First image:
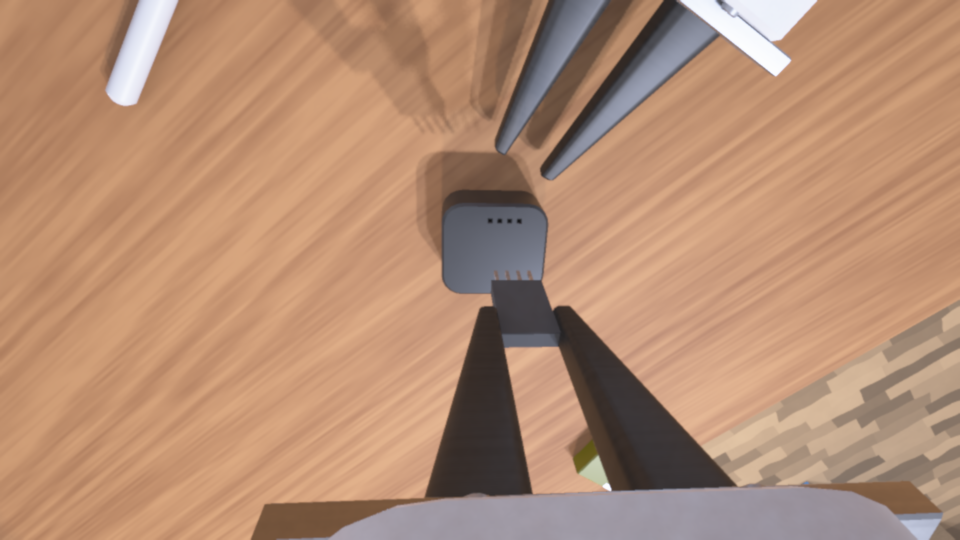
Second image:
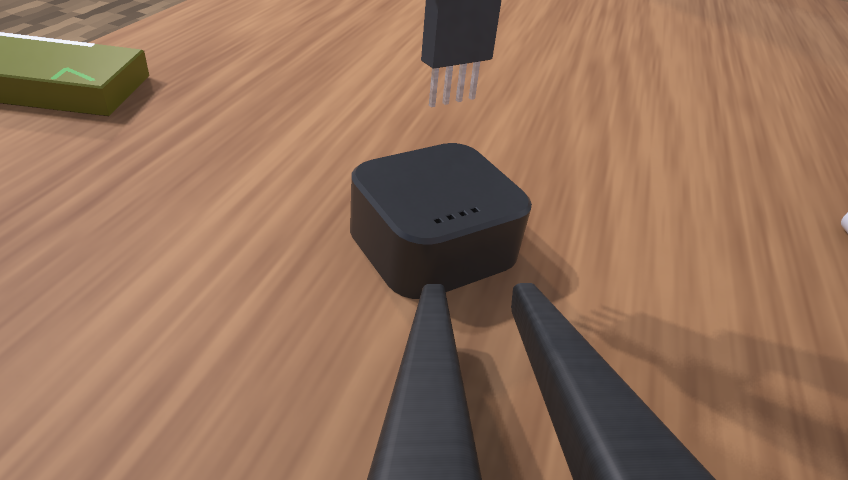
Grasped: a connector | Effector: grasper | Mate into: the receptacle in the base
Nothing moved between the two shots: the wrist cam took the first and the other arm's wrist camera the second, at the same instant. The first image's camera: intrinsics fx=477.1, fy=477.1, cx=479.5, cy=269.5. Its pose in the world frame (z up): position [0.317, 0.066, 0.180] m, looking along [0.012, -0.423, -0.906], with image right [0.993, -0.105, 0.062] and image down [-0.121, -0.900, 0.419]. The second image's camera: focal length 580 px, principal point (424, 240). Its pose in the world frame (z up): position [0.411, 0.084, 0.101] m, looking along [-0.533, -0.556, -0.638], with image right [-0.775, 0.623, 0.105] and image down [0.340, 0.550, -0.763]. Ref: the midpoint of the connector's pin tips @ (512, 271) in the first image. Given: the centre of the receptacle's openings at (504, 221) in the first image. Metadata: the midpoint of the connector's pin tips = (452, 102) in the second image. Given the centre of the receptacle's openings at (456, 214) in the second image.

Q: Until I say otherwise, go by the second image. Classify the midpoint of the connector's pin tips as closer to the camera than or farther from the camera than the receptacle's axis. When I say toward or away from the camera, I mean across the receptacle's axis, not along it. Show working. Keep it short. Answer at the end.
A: The second image: tip at (452, 102), receptacle at (456, 214)
The first image: tip at (512, 271), receptacle at (504, 221)
Let g be the gap along the axis, d the offset away from the second image's camera, and s the offset to the right in the second image
s ≈ -5.1 mm
In the second image it looks 24.0 mm out along the axis: 0.8 g + 0.6 d + 0.01 s = 24.0
In the first image it looks -2.9 mm across the axis (right is positive): -0.86 d - 0.52 s = -2.9
Solving: g = 25.2 mm, d = 6.5 mm
Answer: farther
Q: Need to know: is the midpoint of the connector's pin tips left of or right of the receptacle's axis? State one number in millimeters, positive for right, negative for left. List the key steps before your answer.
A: Tip at (452, 102), receptacle at (456, 214)
Gap along the axis ≈ 25.2 mm
Pushed straight in, it lands at (438, 195)
Its miss has a component of 21.3 px left
Scale that way ≈ 4.15 px/mm
Offset = 21.3 / 4.15 = 5.1 mm
Answer: -5.1
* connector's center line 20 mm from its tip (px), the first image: (520, 304)
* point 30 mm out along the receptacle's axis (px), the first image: (515, 253)
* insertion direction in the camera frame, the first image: [-0.06, -0.42, 0.91]
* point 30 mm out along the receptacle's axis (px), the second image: (477, 98)
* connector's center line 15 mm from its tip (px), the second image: (460, 32)
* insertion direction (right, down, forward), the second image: [-0.10, 0.76, 0.64]
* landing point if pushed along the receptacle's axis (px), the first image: (503, 242)
